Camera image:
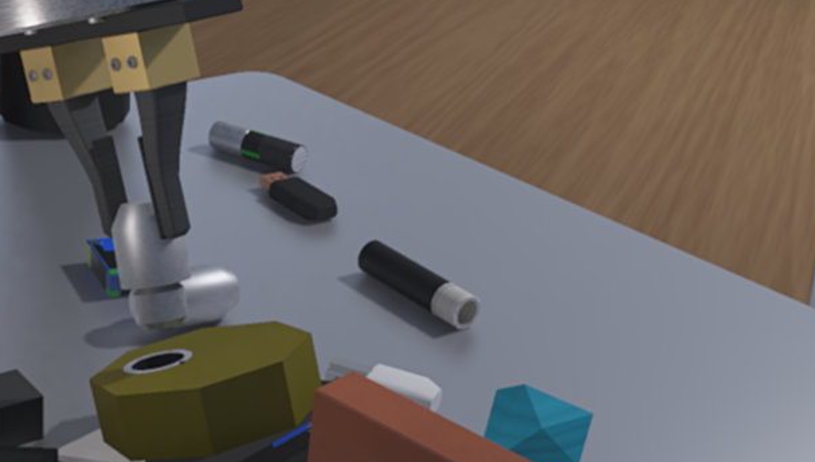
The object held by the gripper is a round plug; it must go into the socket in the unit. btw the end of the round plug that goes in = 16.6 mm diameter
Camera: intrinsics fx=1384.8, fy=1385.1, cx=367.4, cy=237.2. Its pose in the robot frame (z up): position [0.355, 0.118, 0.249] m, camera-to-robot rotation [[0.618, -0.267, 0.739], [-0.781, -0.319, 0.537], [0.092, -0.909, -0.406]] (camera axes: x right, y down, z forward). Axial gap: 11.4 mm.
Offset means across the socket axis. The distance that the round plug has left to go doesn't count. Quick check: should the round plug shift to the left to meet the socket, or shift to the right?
It should shift to the left.

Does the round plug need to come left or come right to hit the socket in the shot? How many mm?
Left, 4.2 mm

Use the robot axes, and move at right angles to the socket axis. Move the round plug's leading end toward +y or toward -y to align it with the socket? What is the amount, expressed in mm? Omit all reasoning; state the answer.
3.8 mm +y

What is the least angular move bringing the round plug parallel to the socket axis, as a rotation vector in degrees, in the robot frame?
[1, -5, 2]

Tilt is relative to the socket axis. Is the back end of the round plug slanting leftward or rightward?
It slants rightward.

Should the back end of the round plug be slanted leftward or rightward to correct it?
It should be slanted leftward.

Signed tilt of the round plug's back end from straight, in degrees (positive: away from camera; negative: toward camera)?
+4°

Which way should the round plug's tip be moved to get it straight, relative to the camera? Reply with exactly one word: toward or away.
away

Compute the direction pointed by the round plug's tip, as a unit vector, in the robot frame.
[-0.09, -0.36, -0.93]

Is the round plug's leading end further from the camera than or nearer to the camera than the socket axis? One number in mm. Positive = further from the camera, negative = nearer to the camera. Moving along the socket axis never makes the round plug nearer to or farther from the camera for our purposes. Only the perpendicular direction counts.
-1.7

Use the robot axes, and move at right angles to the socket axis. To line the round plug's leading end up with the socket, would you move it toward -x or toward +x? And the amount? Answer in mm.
2.1 mm -x

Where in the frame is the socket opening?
(157, 361)

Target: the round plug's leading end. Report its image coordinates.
(163, 325)

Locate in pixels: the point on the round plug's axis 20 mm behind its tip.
(153, 263)

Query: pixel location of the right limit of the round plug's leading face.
(181, 322)

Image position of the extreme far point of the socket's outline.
(156, 354)

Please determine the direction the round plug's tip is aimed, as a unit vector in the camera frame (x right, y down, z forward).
[0.14, 0.98, 0.11]

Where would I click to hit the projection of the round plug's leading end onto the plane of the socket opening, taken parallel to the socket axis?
(171, 359)
